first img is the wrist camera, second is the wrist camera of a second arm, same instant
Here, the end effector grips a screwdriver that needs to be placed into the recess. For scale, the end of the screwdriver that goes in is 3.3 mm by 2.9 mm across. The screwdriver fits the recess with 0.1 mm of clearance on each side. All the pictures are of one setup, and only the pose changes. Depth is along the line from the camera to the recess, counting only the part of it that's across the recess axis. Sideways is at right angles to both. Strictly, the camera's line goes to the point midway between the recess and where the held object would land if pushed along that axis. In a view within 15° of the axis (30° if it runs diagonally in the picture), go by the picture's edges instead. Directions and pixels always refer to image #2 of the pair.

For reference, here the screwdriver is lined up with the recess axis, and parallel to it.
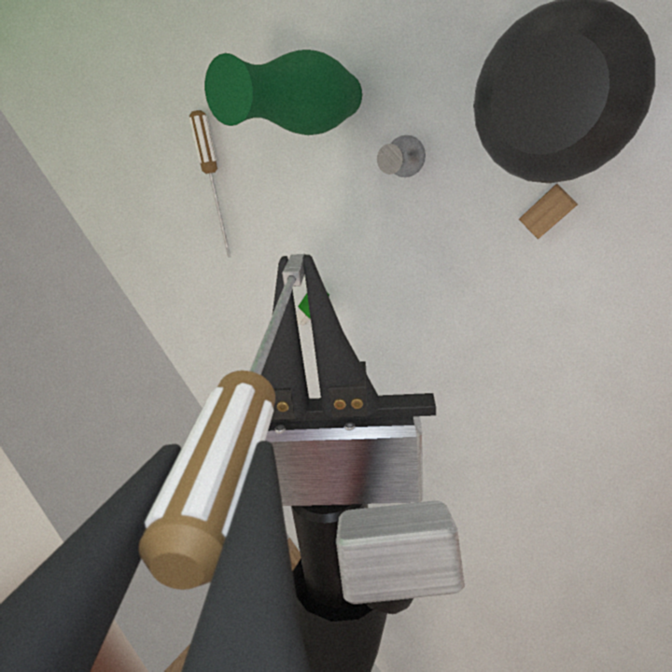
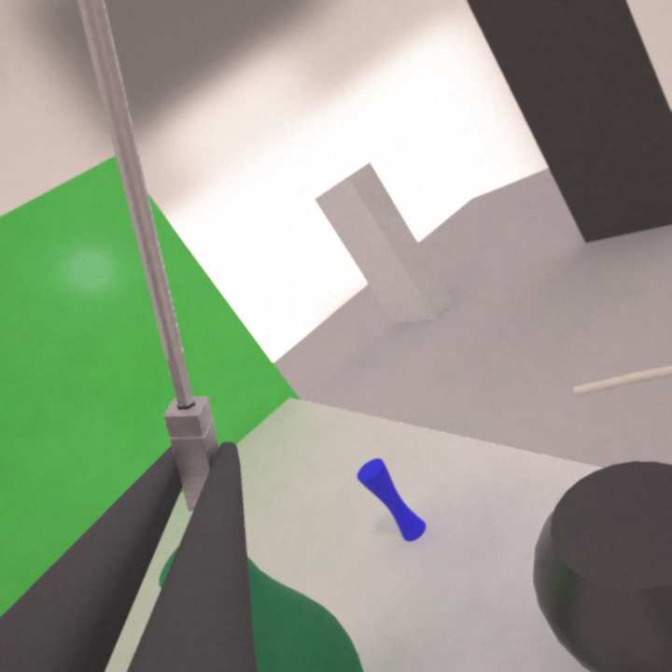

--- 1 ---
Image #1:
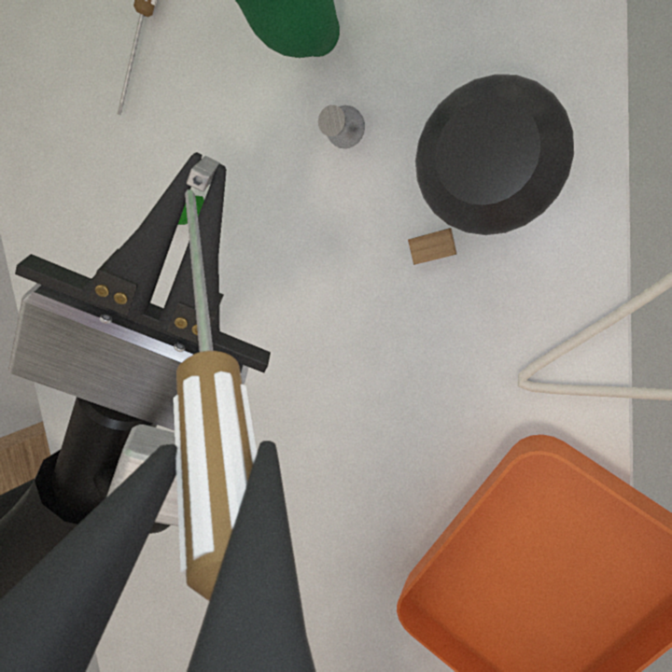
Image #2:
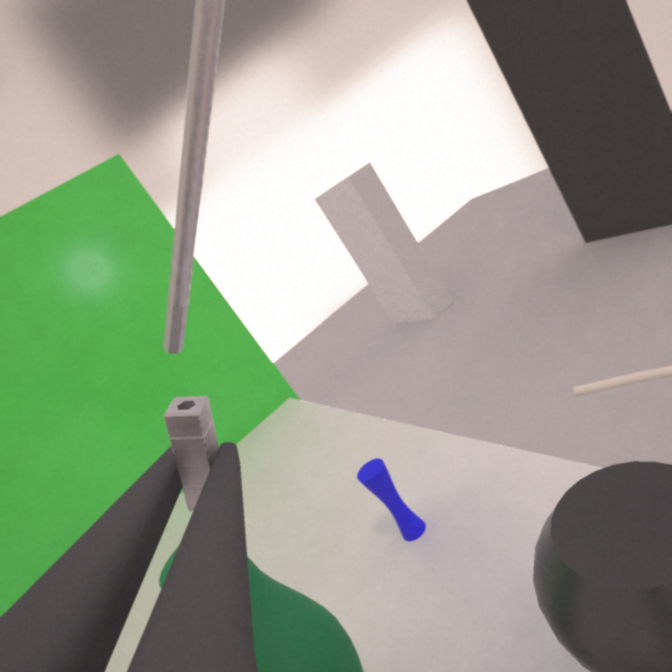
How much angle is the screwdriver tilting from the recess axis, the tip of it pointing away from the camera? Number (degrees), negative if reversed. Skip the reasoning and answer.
15

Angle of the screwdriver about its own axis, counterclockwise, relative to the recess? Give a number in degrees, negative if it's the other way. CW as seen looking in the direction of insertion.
19

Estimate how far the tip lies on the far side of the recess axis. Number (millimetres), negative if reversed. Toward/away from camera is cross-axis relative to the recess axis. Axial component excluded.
-1.2
